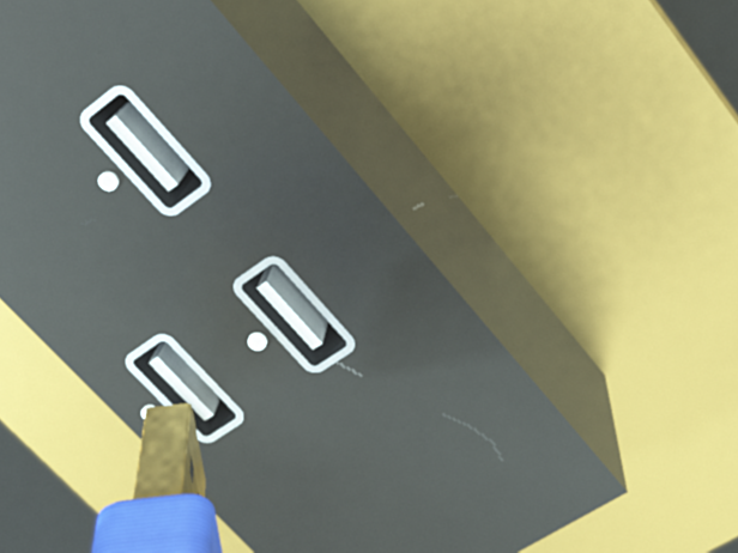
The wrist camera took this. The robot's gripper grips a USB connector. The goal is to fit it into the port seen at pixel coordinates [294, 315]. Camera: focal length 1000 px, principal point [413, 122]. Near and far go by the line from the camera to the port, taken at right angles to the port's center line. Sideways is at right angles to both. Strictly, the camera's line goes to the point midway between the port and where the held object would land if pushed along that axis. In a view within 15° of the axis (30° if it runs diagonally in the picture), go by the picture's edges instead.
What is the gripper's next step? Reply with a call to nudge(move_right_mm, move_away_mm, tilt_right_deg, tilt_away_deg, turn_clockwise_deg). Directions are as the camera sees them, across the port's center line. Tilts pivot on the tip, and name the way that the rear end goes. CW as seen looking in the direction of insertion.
nudge(6.6, -12.4, -14, -6, -37)
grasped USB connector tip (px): [176, 444]
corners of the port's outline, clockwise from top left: [238, 286], [274, 261], [349, 344], [313, 368]
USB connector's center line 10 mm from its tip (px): [167, 528]
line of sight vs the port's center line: 33°
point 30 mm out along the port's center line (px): [228, 509]
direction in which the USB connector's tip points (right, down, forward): [-0.12, -0.52, 0.85]
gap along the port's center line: 10.9 mm
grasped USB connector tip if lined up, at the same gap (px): [274, 373]
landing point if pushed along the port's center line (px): [204, 382]
